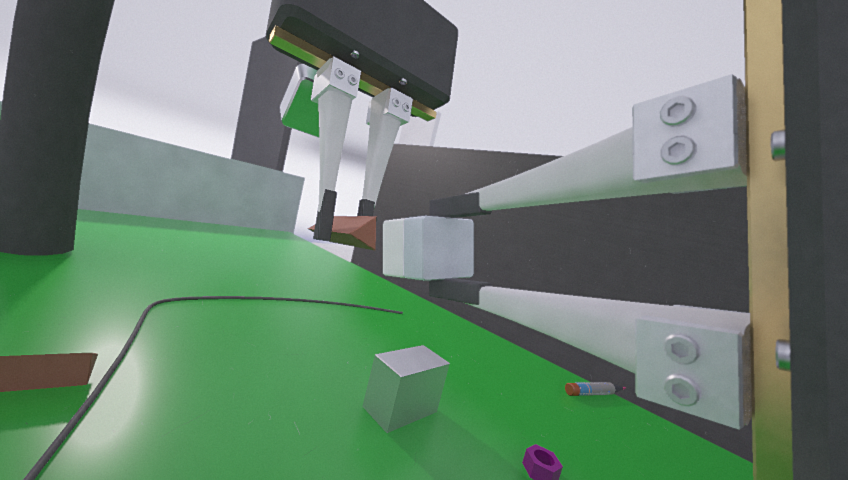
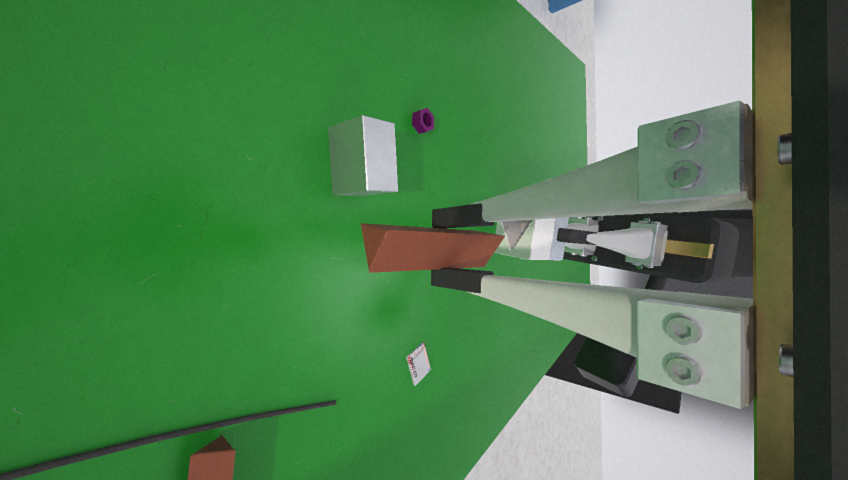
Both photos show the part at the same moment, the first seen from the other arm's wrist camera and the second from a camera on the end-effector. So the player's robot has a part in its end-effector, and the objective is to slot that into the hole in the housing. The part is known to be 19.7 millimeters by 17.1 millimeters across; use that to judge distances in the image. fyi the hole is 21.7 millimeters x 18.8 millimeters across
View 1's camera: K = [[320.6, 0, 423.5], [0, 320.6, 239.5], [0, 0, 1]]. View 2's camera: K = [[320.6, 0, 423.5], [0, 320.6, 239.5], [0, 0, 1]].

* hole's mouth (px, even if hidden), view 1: [408, 248]
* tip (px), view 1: [367, 233]
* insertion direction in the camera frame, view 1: [0.62, -0.02, -0.79]
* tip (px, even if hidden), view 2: [488, 244]
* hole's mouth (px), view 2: [513, 229]
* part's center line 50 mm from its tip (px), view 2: [407, 242]
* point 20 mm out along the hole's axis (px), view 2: [488, 227]
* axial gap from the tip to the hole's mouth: 28 mm
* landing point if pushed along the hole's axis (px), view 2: [523, 246]
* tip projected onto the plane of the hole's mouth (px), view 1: [394, 231]
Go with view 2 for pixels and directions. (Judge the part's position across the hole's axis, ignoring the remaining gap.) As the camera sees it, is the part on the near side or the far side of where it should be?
the near side
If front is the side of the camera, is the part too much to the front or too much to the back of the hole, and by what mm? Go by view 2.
Too much to the front, 8 mm.
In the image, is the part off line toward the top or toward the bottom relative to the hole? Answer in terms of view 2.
Toward the bottom
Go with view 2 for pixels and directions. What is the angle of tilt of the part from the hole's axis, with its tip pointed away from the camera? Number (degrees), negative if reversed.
5
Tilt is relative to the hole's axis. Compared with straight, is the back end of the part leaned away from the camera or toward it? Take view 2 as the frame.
Toward the camera
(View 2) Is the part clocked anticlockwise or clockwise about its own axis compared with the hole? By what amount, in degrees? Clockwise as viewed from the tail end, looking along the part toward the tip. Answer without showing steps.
clockwise, 2 deg
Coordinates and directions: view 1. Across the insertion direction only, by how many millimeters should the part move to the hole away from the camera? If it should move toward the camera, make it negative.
+8 mm
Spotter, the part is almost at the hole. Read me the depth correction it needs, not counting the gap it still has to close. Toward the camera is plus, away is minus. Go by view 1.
-8 mm
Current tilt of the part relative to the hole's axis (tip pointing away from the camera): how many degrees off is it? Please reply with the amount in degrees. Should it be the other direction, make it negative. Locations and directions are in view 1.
1
